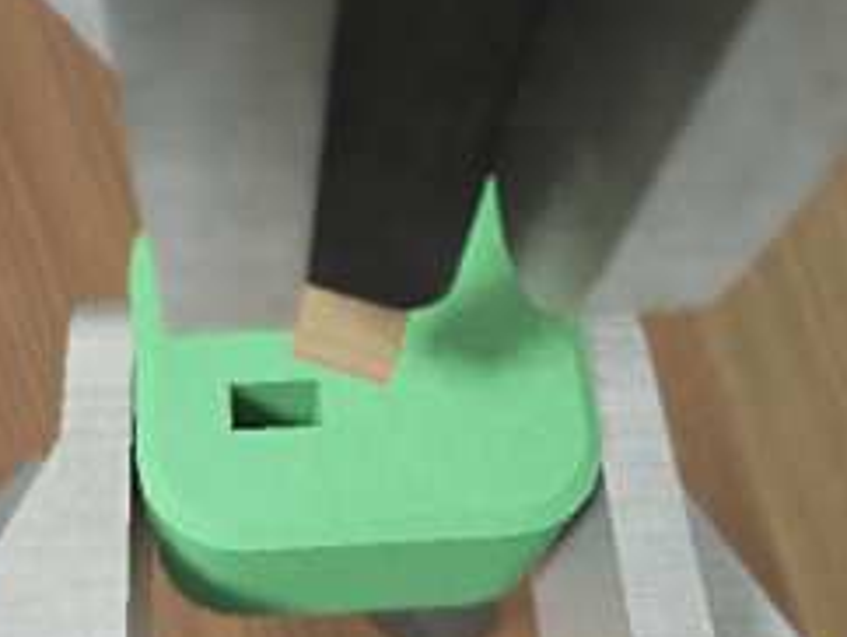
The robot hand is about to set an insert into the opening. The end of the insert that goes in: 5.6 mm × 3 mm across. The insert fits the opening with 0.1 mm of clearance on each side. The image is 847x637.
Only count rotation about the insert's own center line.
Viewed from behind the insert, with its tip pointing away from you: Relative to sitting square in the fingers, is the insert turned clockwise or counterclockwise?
clockwise
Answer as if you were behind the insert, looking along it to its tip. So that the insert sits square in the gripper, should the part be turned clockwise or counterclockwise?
counterclockwise
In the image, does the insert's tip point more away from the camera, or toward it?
away
